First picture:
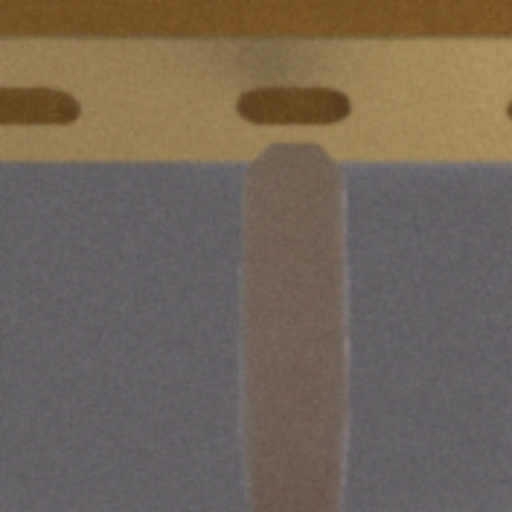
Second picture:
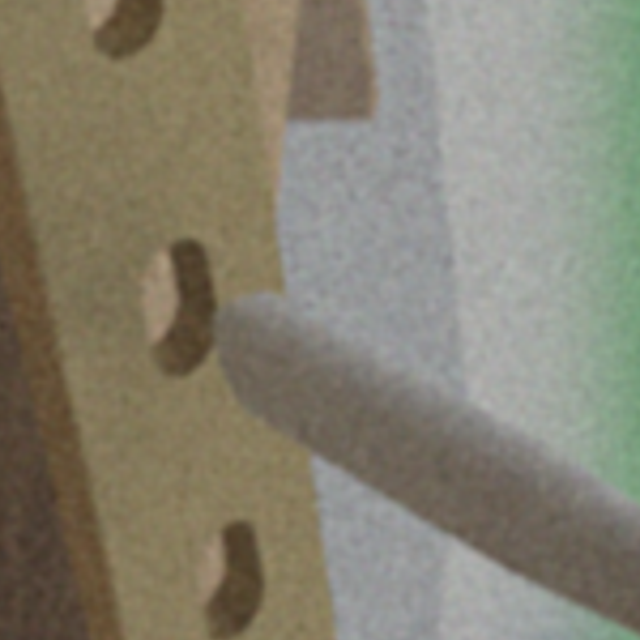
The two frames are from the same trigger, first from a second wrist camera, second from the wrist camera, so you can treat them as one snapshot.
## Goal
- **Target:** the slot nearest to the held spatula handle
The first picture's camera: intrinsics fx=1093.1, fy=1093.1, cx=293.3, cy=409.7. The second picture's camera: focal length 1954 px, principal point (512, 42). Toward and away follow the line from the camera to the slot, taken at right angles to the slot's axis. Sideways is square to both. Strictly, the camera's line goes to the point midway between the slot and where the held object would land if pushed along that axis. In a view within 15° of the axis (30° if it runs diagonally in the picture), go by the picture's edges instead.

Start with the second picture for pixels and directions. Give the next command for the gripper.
It's lined up and straight, so push it straight in.
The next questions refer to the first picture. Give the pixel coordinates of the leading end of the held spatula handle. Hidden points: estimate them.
(293, 151)
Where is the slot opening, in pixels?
(293, 107)
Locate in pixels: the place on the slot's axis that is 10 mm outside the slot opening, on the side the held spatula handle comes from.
(293, 170)
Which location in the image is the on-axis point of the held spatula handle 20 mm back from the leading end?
(293, 285)
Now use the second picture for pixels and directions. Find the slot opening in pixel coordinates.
(181, 309)
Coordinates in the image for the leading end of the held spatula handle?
(230, 337)
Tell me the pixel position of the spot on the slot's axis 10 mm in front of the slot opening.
(251, 349)
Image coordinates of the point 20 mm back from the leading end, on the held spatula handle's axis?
(380, 423)
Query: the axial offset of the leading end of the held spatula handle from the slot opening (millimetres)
7.0
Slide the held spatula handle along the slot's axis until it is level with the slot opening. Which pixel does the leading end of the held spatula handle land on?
(181, 309)
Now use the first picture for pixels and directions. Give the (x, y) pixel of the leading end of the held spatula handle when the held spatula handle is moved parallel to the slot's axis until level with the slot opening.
(293, 107)
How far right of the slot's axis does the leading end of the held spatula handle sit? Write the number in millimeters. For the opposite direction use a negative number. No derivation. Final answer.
0.0
